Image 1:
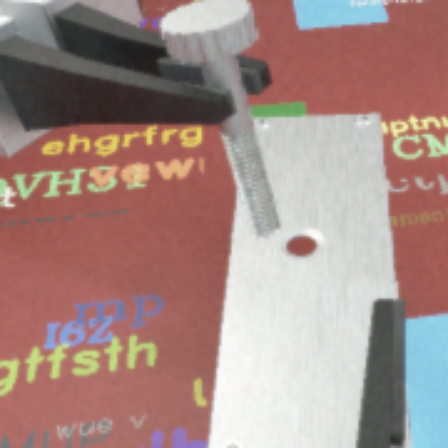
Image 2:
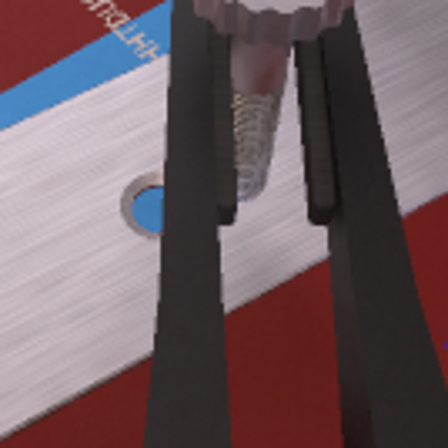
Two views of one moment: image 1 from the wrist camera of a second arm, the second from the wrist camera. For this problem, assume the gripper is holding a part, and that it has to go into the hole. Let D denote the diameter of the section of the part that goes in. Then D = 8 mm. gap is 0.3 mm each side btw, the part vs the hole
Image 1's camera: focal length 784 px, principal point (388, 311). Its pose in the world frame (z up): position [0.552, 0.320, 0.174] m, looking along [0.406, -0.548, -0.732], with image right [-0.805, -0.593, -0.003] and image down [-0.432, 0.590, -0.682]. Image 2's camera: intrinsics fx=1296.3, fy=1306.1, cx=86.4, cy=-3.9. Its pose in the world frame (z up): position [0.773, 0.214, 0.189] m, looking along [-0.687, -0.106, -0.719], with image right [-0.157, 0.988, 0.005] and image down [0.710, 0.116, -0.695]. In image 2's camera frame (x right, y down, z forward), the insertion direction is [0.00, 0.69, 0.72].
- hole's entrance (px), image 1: (301, 243)
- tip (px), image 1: (266, 229)
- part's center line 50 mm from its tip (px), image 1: (210, 33)
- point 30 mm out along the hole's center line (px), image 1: (291, 149)
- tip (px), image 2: (238, 177)
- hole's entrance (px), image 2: (161, 205)
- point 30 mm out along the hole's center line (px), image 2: (172, 68)
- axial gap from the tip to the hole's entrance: 11 mm
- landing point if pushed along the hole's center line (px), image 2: (231, 224)
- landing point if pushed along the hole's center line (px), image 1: (271, 262)
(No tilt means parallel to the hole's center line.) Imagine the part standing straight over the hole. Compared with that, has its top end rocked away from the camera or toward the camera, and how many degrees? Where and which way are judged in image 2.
Toward the camera, 9 degrees.
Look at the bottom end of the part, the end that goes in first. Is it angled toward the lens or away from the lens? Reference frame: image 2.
away
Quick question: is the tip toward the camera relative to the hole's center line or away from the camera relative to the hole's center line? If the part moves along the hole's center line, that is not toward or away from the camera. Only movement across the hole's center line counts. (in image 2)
toward
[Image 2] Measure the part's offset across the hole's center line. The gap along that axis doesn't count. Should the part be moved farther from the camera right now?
Yes
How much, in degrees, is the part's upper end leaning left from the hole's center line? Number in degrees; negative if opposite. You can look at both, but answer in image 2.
0
